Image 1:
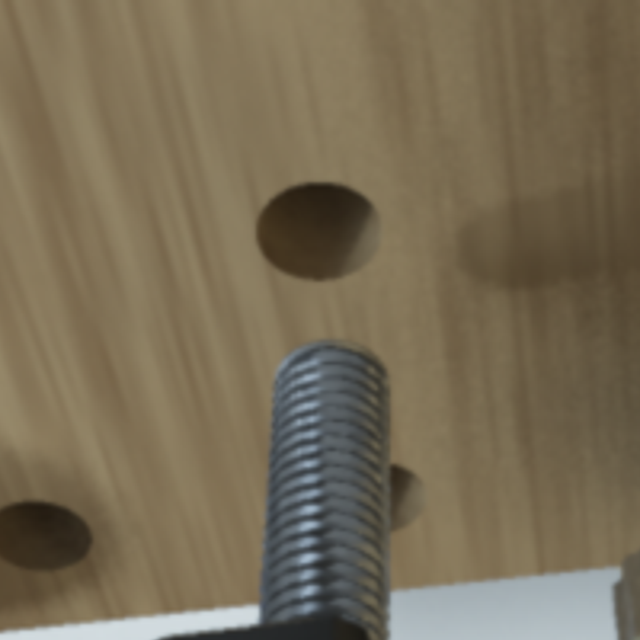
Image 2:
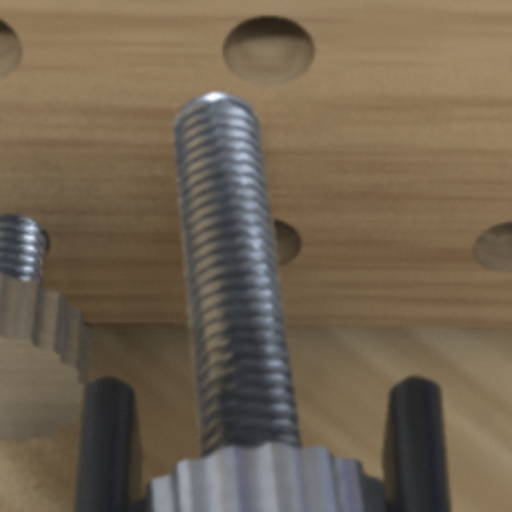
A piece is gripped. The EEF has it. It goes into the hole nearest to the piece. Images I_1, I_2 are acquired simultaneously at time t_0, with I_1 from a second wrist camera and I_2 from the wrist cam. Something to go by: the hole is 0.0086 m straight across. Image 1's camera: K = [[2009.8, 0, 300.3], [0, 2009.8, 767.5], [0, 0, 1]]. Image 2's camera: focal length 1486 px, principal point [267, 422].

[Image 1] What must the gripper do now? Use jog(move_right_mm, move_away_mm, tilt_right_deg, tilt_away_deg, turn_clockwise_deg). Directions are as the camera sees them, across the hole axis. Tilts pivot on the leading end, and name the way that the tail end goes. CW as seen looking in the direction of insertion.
jog(-0.7, -4.6, 2, 5, 0)
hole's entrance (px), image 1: [319, 232]
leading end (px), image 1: [332, 382]
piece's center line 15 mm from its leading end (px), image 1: [326, 541]
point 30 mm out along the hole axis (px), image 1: [323, 577]
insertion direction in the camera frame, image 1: [0.00, -0.83, 0.56]
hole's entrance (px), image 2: [268, 51]
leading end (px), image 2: [216, 123]
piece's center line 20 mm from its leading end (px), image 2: [234, 294]
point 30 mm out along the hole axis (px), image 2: [270, 305]
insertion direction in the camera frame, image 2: [0.00, -0.83, 0.56]
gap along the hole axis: 9.4 mm
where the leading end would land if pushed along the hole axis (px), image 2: [218, 51]
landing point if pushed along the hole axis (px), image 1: [330, 284]
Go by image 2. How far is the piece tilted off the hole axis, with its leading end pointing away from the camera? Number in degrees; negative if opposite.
1
